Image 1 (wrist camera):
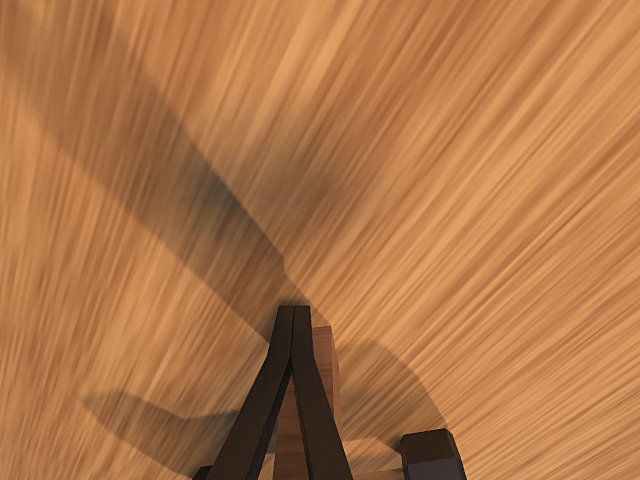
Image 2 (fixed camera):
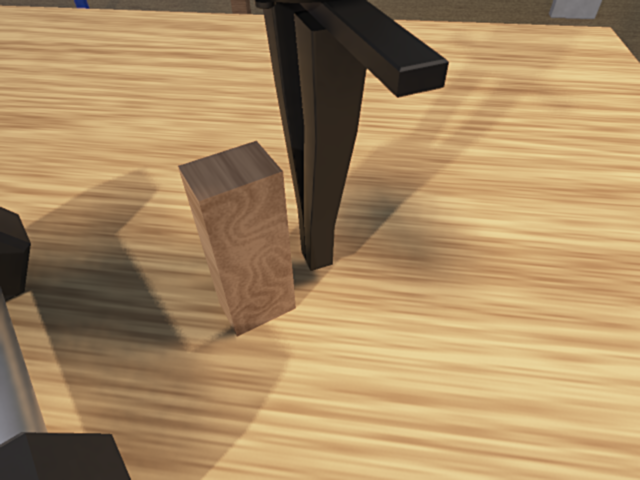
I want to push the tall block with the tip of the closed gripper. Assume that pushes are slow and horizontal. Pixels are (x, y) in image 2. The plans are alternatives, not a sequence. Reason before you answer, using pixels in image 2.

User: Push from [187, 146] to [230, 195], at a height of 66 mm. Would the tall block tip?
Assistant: Center of mass: [245, 248]
The push is 66 mm up, and the edge of the base is 11 mm past the center of mass.
Tipping takes table friction over about 0.2, and most tables have more.
Answer: Yes.

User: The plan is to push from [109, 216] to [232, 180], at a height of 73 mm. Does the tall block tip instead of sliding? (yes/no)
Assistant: Center of mass: [245, 248]
The push is 73 mm up, and the edge of the base is 15 mm past the center of mass.
Tipping takes table friction over about 0.2, and most tables have more.
Answer: yes
